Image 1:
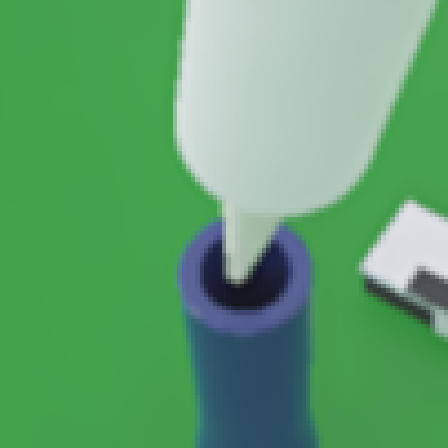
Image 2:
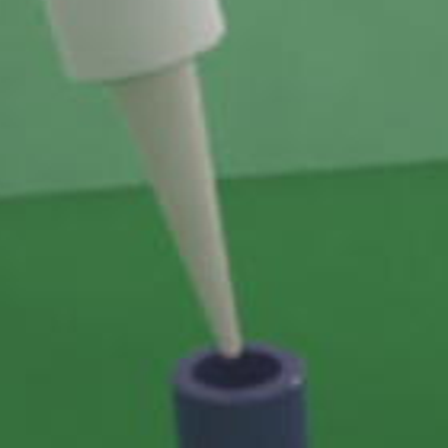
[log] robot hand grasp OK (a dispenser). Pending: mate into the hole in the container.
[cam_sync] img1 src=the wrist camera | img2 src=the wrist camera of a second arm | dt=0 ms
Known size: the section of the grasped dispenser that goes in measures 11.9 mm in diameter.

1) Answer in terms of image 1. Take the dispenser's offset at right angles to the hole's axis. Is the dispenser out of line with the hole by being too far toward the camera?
Yes
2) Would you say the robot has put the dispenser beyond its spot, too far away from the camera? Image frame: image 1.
No
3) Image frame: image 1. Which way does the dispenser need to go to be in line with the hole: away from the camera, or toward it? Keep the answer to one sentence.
It needs to go away from the camera.
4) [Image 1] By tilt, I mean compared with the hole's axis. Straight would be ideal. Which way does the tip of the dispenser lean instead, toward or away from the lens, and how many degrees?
Away from the lens, 8°
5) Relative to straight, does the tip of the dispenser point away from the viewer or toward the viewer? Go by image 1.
away
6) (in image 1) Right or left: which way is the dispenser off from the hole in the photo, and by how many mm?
Left, 1.1 mm
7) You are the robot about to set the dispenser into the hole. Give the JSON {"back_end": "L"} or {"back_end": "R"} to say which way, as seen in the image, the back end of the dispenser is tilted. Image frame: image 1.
{"back_end": "R"}
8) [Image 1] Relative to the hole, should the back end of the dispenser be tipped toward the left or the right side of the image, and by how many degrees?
Toward the left side, 7 degrees
